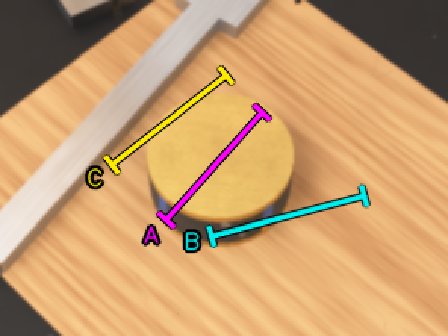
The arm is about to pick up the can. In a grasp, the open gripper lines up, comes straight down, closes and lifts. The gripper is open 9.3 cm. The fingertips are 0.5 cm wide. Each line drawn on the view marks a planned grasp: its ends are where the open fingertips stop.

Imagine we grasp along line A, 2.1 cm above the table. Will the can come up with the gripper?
Yes
